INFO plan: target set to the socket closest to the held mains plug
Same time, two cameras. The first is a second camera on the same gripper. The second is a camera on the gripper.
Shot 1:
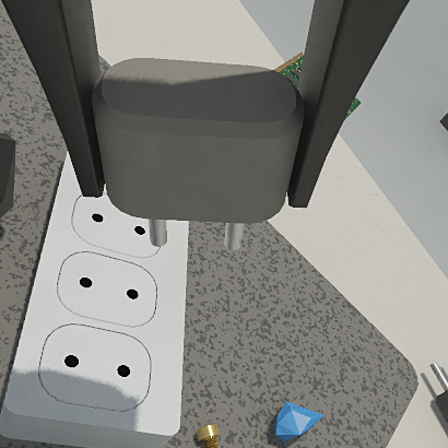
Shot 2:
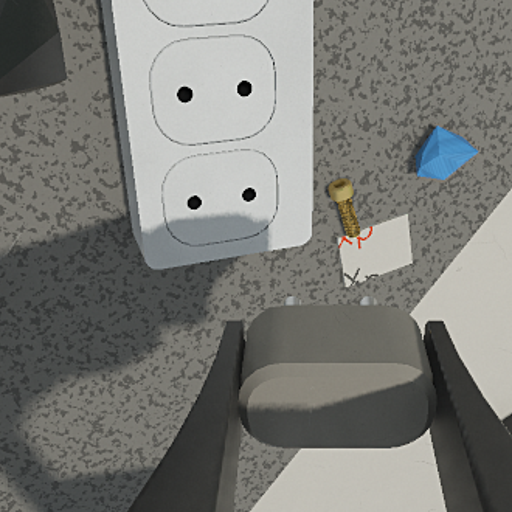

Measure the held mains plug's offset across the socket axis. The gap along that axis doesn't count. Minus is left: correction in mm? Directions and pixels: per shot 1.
-5.9 mm
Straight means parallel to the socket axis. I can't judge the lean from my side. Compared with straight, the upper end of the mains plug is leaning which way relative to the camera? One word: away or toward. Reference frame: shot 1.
toward
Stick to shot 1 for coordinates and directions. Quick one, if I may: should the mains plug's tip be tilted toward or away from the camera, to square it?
Toward
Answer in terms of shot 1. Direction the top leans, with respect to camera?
Toward the camera.
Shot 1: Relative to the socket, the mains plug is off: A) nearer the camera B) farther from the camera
B
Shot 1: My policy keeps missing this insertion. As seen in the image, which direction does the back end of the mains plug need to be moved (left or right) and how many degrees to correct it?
Right, 20 degrees
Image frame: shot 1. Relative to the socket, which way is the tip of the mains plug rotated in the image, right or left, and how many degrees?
Right, 20 degrees
